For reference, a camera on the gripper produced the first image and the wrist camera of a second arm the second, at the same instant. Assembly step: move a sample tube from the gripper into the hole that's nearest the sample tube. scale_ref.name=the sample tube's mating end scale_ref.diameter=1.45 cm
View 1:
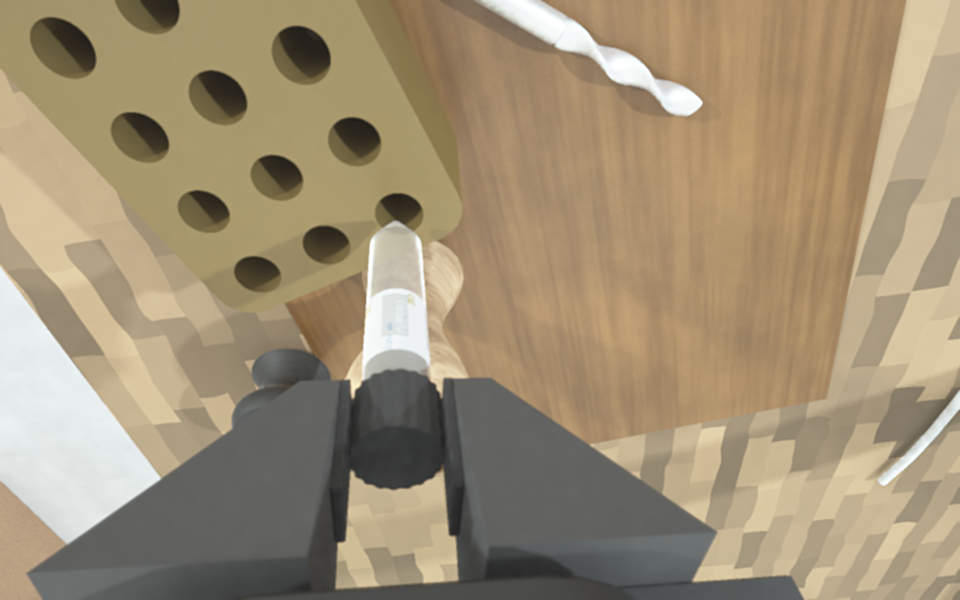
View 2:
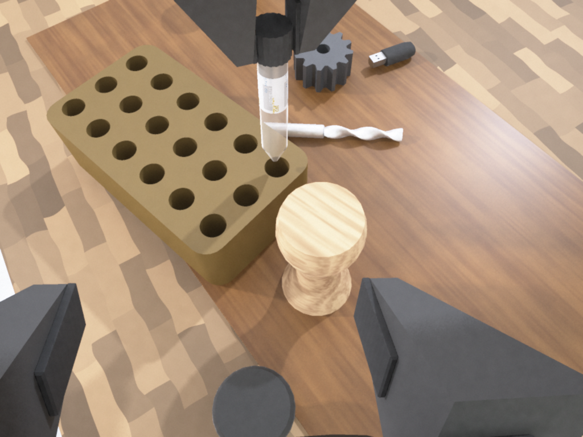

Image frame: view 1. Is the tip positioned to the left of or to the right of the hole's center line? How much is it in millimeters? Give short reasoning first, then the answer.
Tip at (395, 226), hole at (399, 214)
Gap along the axis ≈ 7.9 mm
Pushed straight in, it lands at (396, 213)
Its miss has a component of 2.4 px to the left
Scale that way ≈ 3.22 px/mm
Offset = 2.4 / 3.22 = 0.7 mm
Answer: 0.7 mm left
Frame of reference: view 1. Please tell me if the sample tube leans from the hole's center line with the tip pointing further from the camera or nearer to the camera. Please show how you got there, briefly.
If it were straight, the sample tube would be seen about 32° from end-on
It's seen about 29° from end-on
Its back end leans 32 - 29 = 3° nearer to the camera, so its tip points further from the camera
Answer: further
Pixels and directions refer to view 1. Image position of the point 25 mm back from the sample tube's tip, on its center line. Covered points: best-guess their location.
(396, 271)
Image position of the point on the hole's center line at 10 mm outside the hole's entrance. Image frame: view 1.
(397, 231)
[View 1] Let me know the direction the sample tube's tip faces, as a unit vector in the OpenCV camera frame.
[-0.12, -0.58, 0.81]
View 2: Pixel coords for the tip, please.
(275, 159)
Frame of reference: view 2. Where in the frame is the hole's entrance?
(276, 166)
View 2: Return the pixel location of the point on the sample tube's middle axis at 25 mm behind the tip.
(274, 129)
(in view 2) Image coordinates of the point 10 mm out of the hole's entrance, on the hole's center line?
(276, 157)
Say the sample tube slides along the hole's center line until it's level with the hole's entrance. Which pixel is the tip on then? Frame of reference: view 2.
(275, 166)
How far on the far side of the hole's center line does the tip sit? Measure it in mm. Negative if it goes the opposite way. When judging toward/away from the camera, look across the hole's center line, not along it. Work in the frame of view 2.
0.2
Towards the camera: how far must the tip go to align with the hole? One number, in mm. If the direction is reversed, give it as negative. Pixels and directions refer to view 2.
0.2
